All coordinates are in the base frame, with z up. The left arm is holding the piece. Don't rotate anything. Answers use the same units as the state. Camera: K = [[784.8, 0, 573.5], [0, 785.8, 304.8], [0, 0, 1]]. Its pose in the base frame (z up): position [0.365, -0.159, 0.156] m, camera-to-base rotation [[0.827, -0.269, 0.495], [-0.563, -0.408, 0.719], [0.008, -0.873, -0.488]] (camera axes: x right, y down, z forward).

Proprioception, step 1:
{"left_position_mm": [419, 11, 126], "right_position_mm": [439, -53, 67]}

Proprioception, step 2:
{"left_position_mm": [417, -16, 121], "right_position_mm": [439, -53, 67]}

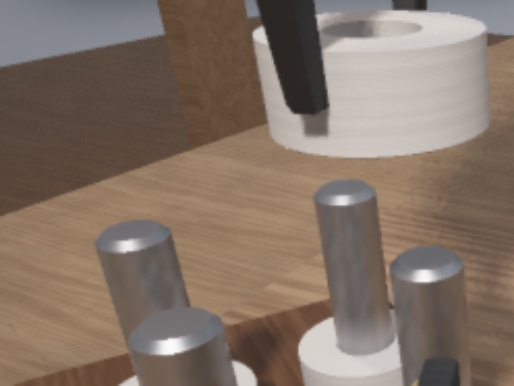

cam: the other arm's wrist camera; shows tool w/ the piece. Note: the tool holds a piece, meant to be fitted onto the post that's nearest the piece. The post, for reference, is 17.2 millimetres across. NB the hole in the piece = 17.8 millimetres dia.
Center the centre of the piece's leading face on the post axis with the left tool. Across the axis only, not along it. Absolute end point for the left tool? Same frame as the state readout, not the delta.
[429, -2, 121]
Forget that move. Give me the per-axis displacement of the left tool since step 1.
[-2, -27, -5]
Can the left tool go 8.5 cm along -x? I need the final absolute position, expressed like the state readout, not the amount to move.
[332, -16, 121]
